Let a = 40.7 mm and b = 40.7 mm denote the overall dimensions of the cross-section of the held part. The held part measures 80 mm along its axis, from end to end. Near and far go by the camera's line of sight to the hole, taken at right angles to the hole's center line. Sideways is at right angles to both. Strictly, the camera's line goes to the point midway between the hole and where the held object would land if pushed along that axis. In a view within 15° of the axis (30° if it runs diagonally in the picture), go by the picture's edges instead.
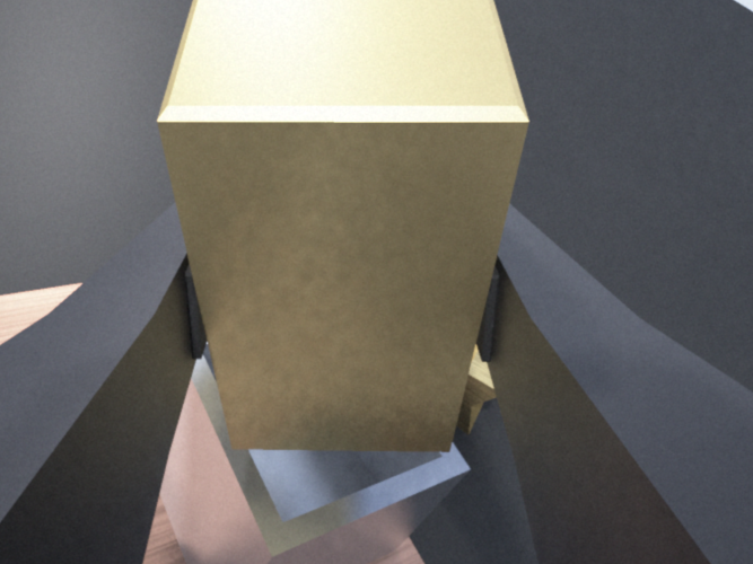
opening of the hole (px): [321, 401]
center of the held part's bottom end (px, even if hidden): [340, 360]
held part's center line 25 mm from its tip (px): [341, 285]
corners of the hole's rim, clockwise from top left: [198, 345], [349, 311], [442, 456], [282, 522]
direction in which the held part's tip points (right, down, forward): [0.01, 0.71, 0.71]
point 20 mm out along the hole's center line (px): [354, 346]
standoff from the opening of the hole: 16 mm
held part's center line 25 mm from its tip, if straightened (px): [388, 281]
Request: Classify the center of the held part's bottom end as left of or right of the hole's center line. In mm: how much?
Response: 1 mm left
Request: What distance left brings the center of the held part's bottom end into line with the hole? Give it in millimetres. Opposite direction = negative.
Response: -1
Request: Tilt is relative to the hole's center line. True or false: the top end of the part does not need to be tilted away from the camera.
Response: False
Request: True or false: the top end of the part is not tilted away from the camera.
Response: True
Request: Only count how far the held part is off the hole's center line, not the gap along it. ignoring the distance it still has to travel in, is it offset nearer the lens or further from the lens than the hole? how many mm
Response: nearer the lens, 1 mm
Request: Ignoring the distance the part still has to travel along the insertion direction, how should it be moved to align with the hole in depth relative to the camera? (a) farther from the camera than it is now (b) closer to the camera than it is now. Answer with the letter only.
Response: a
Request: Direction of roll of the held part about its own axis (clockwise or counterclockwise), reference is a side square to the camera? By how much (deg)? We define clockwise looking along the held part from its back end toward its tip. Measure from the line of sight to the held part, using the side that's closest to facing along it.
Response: 0 degrees
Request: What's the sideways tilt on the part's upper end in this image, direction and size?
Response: Left, 16°
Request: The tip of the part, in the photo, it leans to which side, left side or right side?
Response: right
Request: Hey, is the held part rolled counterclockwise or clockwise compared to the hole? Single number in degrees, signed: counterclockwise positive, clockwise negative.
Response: -31
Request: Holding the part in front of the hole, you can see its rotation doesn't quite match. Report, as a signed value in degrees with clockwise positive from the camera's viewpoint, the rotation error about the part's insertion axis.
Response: +31 degrees
